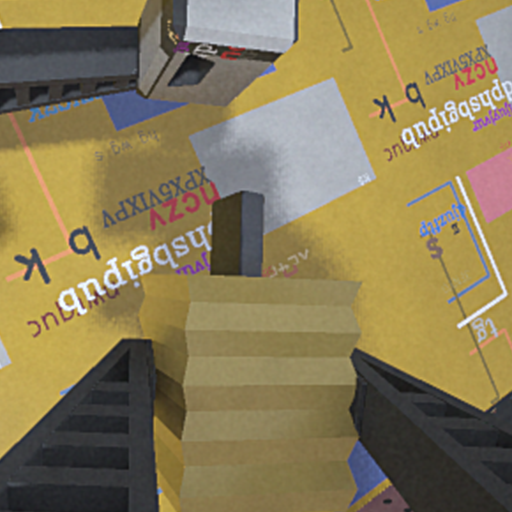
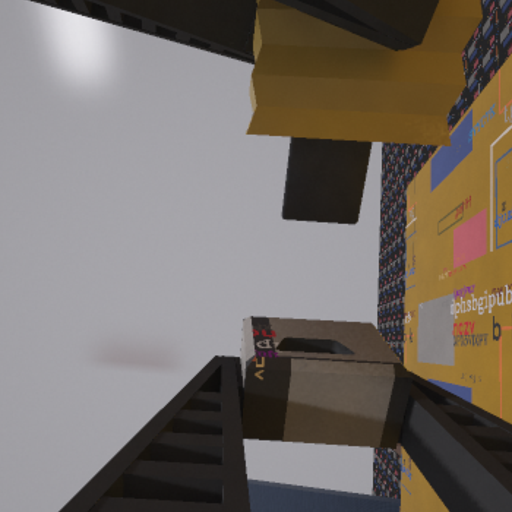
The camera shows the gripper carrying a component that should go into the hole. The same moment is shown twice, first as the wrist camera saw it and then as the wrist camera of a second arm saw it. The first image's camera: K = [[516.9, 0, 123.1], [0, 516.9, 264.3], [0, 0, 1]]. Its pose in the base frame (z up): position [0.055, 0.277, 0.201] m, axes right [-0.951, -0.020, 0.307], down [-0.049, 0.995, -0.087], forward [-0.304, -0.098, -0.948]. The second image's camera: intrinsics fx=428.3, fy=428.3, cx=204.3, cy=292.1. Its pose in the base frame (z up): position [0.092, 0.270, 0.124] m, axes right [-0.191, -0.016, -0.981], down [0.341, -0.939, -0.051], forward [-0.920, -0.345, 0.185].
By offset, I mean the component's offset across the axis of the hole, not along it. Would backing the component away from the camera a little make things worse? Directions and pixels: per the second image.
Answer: Yes

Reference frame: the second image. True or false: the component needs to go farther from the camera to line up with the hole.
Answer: False

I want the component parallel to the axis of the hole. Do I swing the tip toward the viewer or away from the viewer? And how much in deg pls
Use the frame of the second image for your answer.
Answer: 0°
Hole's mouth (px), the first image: [191, 72]
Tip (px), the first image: [239, 197]
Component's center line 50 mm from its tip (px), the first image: [230, 471]
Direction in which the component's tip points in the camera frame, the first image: [0.04, -1.00, 0.03]
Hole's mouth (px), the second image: [312, 345]
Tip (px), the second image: [317, 219]
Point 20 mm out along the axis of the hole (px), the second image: [327, 243]
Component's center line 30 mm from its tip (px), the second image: [343, 44]
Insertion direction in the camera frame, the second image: [-0.03, 0.93, 0.35]
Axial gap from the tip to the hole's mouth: 22.4 mm
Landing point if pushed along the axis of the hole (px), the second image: [303, 324]
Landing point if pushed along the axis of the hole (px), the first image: [242, 77]
